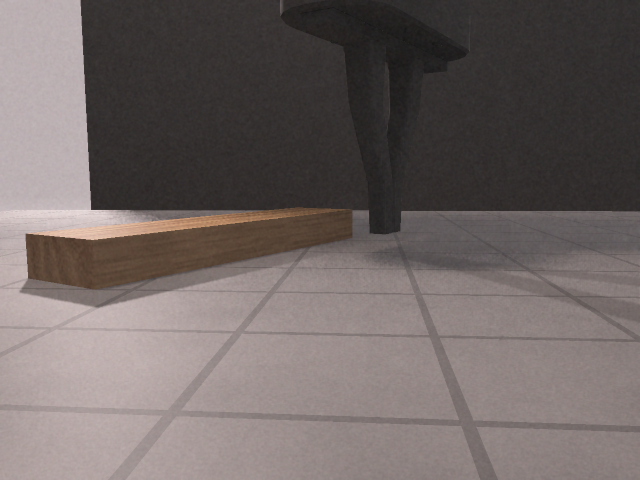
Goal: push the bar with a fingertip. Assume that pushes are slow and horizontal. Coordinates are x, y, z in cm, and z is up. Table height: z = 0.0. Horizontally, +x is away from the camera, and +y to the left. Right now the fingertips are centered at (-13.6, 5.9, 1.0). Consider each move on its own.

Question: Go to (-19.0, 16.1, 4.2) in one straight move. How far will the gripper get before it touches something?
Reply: All the way

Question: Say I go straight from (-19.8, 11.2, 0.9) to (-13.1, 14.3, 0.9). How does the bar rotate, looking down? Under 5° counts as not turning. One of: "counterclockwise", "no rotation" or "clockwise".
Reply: no rotation

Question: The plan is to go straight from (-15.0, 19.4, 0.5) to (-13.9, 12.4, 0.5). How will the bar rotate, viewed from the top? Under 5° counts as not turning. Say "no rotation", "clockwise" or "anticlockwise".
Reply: no rotation

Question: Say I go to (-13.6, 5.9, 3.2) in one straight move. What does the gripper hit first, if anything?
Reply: Nothing

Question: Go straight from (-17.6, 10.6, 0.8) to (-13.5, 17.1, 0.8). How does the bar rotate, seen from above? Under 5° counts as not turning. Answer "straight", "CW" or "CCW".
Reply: CW

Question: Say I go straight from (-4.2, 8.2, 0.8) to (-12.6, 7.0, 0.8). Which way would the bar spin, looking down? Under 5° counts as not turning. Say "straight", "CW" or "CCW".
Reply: CW
